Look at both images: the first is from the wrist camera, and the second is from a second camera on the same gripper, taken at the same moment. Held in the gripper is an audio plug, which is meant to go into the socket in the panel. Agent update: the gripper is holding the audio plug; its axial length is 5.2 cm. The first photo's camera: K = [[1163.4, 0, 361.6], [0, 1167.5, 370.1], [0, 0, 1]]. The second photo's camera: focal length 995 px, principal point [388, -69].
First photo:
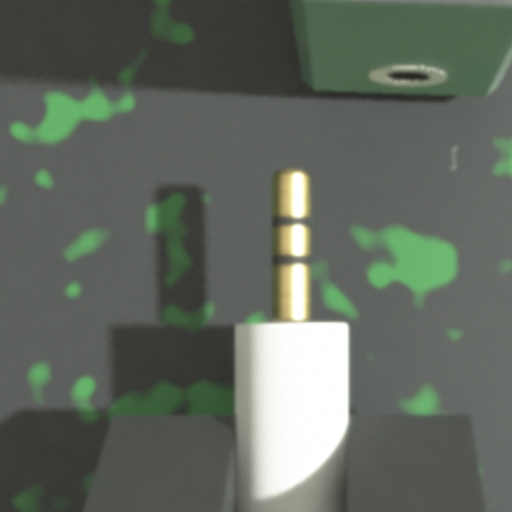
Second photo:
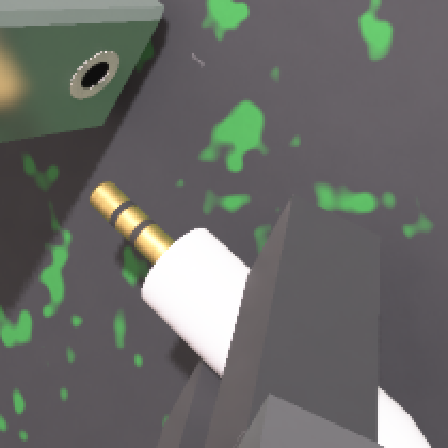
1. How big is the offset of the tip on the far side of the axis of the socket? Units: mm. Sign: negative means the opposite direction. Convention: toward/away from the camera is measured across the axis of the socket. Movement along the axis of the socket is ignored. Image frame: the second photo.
5.2
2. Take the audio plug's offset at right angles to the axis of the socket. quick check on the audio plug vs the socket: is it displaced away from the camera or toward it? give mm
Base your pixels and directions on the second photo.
away from the camera, 5.2 mm
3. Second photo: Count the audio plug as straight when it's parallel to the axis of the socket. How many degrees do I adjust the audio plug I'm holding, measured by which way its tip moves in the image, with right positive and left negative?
2°
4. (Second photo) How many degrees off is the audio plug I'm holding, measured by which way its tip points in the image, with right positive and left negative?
-2°
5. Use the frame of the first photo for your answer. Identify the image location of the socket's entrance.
[408, 76]
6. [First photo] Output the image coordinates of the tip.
[290, 171]
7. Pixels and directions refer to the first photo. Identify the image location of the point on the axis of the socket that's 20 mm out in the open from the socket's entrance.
[400, 293]
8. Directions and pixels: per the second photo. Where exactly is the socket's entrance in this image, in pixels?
[94, 75]
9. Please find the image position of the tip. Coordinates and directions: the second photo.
[98, 190]
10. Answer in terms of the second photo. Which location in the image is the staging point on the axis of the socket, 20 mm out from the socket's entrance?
[200, 178]
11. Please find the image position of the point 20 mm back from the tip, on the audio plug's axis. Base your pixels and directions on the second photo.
[212, 298]
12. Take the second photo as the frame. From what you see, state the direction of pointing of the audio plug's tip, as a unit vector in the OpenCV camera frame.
[-0.76, -0.51, 0.40]
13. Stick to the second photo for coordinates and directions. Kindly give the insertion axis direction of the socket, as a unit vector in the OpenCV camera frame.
[-0.74, -0.54, 0.41]
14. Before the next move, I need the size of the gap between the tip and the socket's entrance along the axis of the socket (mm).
9.3 mm
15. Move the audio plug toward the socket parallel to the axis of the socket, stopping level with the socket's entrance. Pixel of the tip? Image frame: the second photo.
[53, 143]
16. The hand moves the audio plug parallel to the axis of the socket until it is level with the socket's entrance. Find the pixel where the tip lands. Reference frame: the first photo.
[294, 69]
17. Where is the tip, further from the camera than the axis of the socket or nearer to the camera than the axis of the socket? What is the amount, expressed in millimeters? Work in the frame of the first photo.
Nearer, 0.8 mm
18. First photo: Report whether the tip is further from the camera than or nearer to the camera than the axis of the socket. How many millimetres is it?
Nearer, 0.8 mm
